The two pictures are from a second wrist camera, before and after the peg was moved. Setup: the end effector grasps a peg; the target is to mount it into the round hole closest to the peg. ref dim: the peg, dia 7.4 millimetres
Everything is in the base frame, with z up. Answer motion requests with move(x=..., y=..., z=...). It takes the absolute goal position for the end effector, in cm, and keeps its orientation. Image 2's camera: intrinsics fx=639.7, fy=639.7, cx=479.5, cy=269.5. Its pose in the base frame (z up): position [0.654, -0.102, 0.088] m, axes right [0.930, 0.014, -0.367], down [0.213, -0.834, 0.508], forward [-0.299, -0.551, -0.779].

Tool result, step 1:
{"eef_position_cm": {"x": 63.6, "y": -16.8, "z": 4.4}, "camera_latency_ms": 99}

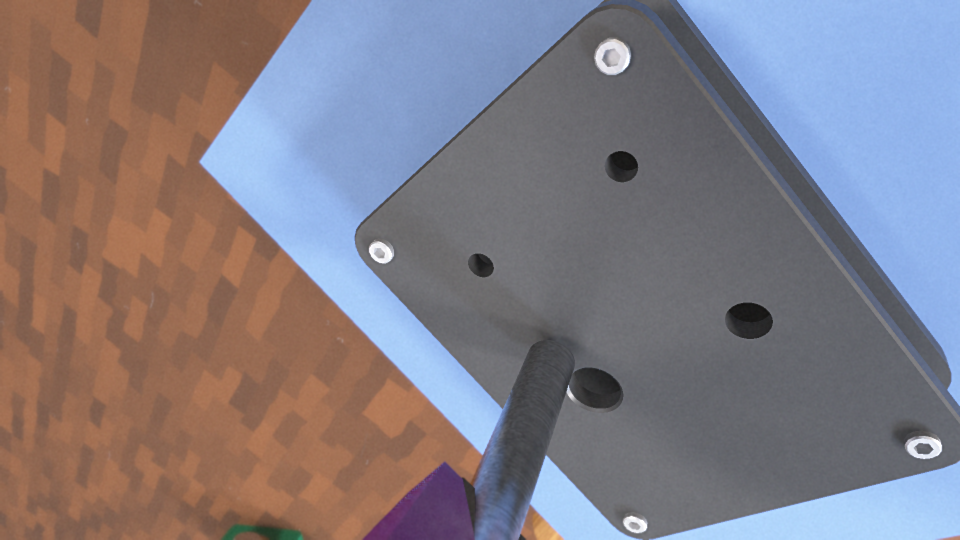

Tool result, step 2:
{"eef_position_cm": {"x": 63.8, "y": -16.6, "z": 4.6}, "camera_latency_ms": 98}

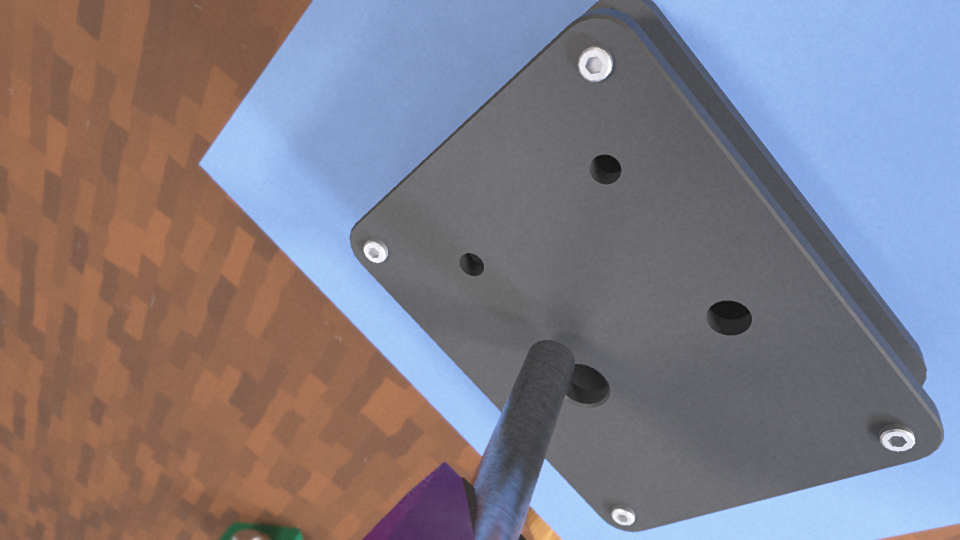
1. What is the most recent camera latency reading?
98 ms
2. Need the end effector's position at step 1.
{"x": 63.6, "y": -16.8, "z": 4.4}
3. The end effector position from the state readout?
{"x": 63.8, "y": -16.6, "z": 4.6}
